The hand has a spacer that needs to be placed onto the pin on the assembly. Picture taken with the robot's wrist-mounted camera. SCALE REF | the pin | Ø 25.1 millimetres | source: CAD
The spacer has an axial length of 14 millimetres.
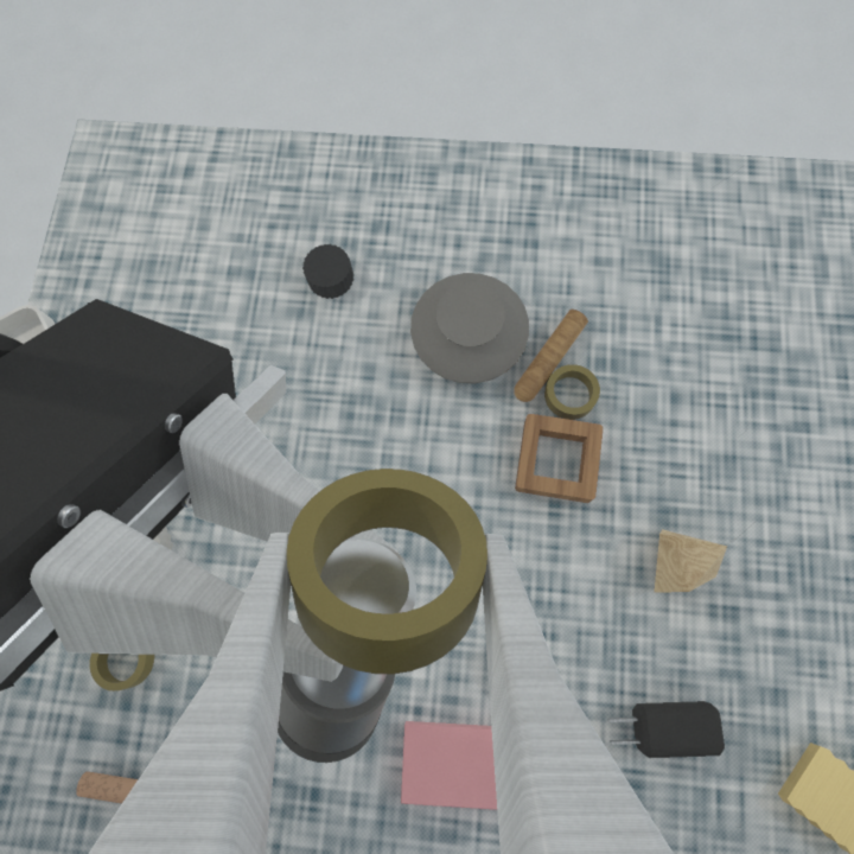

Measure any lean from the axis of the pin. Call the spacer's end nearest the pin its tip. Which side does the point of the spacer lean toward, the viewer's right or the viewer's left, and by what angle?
The viewer's right, 9°
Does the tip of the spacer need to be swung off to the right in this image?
No.
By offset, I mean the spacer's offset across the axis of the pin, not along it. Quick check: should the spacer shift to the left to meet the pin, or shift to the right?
It should shift to the left.
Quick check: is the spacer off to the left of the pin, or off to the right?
It's off to the right.
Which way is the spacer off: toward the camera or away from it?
Toward the camera, 4 mm.
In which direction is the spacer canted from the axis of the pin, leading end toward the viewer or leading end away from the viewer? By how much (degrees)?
Away, 3°
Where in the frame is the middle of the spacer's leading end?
(387, 584)
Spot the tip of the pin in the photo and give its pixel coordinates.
(361, 581)
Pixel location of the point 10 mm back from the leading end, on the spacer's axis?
(387, 557)
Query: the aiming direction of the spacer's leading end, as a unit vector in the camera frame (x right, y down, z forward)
[-0.05, 0.68, 0.74]
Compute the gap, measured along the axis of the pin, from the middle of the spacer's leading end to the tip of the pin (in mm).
9 mm
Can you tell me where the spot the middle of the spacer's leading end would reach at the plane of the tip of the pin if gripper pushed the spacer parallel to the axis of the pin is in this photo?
(380, 605)
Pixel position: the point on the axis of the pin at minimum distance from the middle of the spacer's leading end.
(367, 559)
